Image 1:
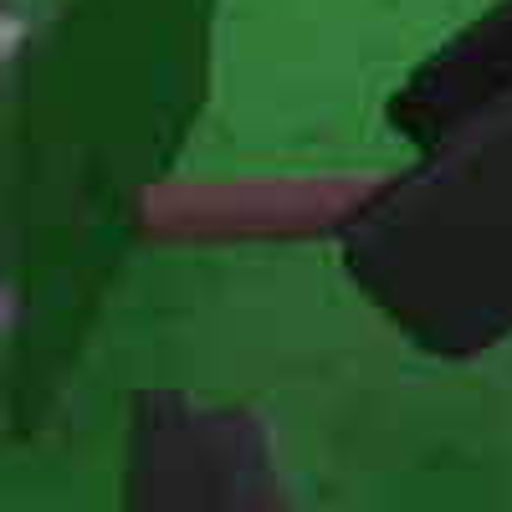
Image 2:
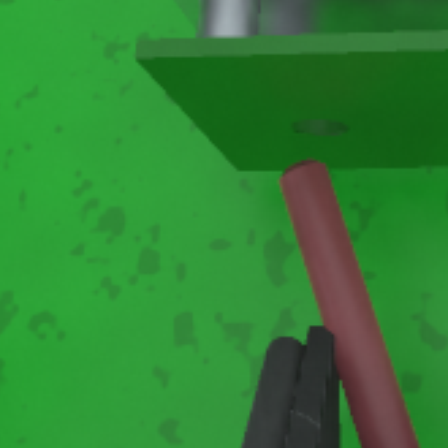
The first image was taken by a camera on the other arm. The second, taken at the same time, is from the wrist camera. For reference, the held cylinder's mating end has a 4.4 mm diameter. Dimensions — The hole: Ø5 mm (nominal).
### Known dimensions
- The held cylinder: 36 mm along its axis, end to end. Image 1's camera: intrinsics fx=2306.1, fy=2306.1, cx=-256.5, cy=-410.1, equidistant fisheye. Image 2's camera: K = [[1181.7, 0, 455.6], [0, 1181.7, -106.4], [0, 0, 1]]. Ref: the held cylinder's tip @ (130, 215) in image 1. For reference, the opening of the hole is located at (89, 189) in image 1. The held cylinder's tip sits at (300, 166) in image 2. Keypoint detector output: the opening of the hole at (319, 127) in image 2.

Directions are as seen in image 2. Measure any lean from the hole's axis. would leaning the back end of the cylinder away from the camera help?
yes
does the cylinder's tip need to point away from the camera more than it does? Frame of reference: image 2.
no
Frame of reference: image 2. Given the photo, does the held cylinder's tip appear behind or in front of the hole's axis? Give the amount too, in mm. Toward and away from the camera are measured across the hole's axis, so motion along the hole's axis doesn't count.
Behind, 0.5 mm
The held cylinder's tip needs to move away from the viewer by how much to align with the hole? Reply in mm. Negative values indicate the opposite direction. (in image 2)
-0.5
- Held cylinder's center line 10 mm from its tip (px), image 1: (278, 210)
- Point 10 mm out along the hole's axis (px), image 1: (230, 219)
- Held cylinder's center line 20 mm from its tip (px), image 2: (373, 392)
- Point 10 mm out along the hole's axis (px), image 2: (313, 241)
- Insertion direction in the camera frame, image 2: [0.00, -0.89, 0.47]
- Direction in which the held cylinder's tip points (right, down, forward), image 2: [-0.36, -0.81, 0.47]
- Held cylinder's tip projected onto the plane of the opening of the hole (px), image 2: (302, 128)
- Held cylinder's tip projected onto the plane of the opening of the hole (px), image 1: (82, 205)
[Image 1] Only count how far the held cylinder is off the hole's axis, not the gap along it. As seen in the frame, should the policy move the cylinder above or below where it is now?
Above
